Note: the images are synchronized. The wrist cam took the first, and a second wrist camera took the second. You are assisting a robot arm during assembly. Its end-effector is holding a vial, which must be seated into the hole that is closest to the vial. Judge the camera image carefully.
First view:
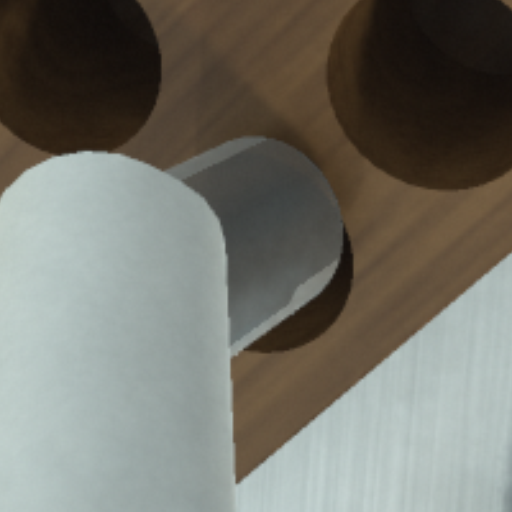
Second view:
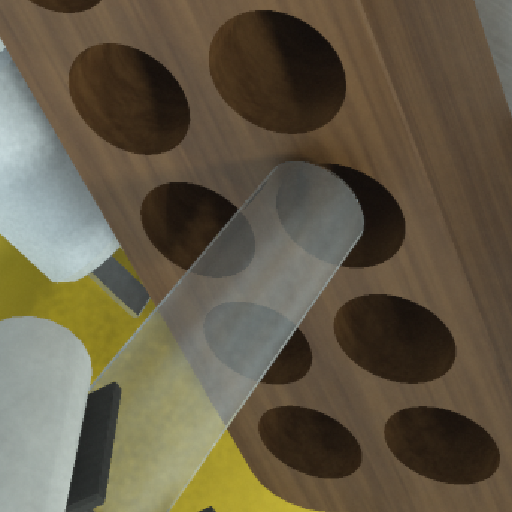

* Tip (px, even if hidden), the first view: x=266, y=221
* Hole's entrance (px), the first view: x=250, y=253
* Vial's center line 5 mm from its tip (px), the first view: x=241, y=235
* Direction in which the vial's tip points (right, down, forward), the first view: [0.43, -0.03, 0.90]
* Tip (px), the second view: x=317, y=201
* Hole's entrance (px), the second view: x=339, y=217
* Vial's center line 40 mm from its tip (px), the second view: x=148, y=421
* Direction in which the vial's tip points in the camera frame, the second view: [0.50, -0.56, 0.65]
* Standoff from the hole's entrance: 1 mm
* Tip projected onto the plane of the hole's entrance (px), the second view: x=320, y=194
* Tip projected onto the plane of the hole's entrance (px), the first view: x=271, y=214

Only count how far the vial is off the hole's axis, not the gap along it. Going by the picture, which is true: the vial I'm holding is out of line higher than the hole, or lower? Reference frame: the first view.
higher

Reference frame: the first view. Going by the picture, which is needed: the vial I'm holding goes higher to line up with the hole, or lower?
lower

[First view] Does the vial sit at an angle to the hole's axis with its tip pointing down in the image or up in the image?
Down

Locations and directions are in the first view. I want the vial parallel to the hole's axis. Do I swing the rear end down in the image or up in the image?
Down

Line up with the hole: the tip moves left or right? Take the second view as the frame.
Right

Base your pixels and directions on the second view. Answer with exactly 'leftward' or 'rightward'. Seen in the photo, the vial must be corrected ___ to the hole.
rightward
